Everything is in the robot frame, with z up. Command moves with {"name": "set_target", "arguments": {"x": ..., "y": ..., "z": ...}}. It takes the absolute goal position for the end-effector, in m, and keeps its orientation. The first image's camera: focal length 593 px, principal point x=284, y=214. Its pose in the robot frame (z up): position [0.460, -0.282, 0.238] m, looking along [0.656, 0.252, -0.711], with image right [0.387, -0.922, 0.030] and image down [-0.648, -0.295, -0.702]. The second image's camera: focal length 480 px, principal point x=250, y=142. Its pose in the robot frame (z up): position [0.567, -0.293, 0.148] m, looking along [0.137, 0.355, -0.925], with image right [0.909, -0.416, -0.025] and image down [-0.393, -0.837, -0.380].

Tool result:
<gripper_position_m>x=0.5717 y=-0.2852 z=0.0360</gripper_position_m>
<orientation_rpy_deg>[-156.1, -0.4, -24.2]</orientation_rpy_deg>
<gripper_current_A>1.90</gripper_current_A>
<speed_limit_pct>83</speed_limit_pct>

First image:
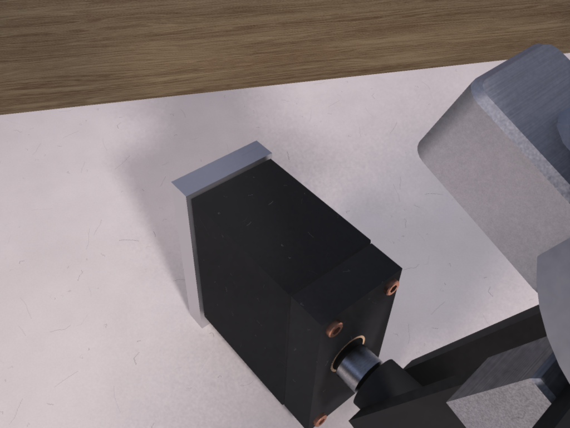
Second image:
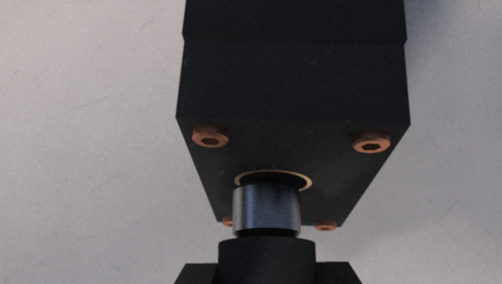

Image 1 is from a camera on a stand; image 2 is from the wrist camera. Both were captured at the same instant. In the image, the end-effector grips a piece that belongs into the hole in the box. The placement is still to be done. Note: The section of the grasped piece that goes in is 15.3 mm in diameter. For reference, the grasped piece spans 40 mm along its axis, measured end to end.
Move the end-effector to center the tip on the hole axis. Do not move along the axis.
{"name": "set_target", "arguments": {"x": 0.5731, "y": -0.2859, "z": 0.0353}}
